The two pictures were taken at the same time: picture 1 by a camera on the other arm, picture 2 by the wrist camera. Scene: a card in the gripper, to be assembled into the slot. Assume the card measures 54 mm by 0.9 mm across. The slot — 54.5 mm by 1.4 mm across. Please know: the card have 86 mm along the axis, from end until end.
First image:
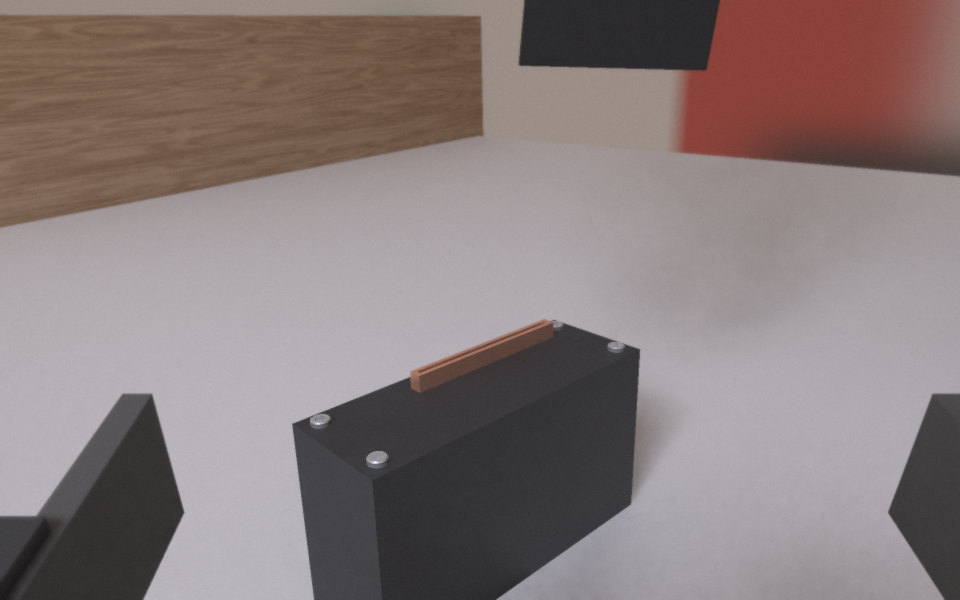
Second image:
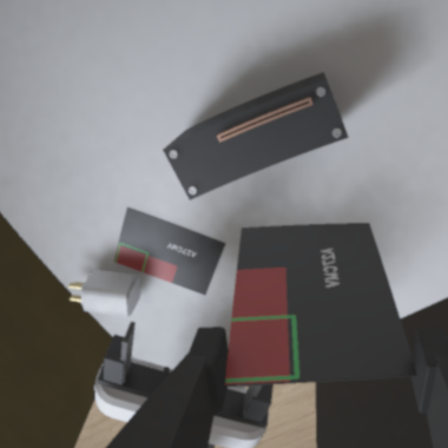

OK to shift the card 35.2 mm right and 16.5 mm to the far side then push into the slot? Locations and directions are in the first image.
No. That move goes the wrong way. Swing the card's tail end 6° left and 4° to the far side, pivoting on its tip. Roll it 21° counterclockwise, as seen from its tail end. Move the card 35.2 mm left and 16.5 mm to the far side. Then slide it straight in.
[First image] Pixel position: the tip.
(617, 68)
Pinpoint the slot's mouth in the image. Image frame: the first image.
(487, 345)
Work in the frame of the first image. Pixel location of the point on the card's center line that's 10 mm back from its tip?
(623, 25)
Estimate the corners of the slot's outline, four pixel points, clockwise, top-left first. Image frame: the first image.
(419, 370), (542, 321), (545, 323), (422, 371)
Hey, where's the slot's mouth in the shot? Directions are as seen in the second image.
(263, 119)
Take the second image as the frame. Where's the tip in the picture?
(305, 225)
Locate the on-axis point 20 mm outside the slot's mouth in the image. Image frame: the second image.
(260, 126)
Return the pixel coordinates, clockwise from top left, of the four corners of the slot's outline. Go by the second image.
(221, 136), (307, 101), (308, 103), (222, 138)
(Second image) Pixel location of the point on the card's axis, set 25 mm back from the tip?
(309, 257)
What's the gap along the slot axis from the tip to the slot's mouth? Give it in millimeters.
82.7 mm
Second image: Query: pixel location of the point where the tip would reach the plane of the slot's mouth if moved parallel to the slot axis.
(307, 169)
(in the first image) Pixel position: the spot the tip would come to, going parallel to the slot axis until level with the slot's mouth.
(604, 370)
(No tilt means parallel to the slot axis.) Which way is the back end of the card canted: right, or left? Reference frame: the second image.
It's canted right.
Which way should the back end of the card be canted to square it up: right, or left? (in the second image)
It should be canted left.
